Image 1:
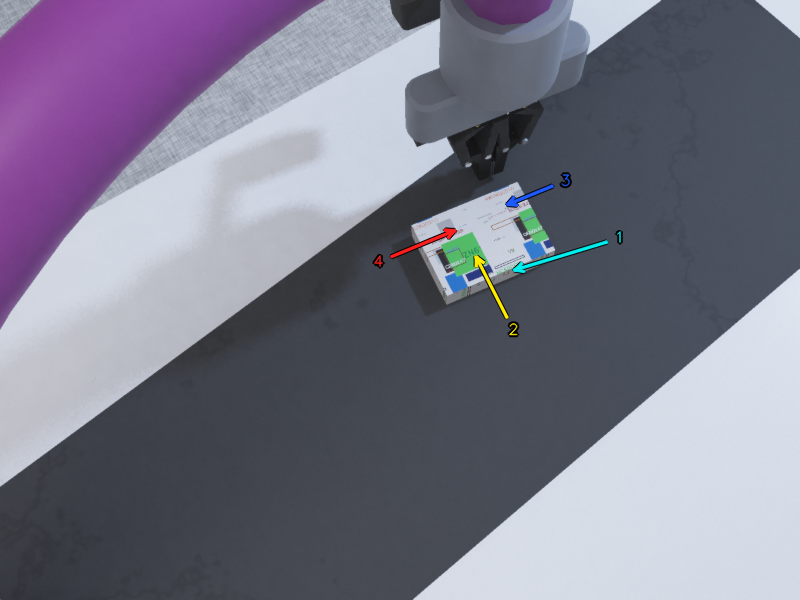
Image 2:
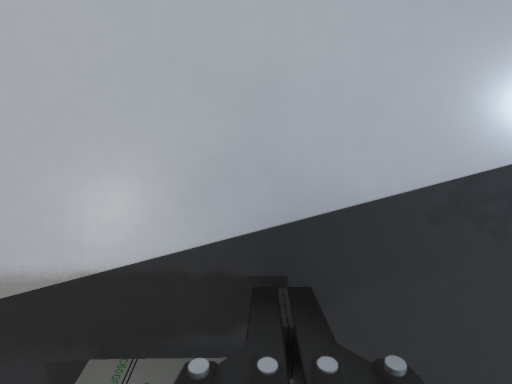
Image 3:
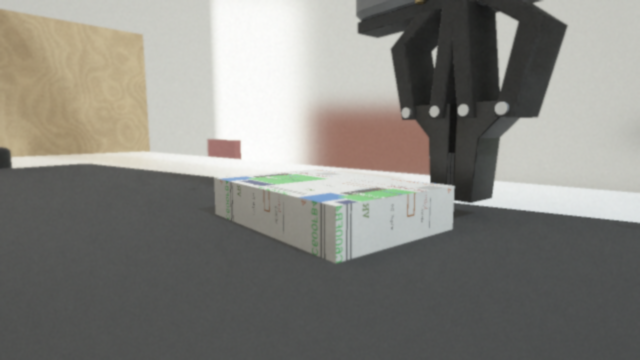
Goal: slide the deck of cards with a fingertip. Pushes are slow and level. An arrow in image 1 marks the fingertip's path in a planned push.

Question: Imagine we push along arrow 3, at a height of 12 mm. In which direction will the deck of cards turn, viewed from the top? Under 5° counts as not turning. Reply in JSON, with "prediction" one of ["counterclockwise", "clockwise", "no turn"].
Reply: {"prediction": "counterclockwise"}
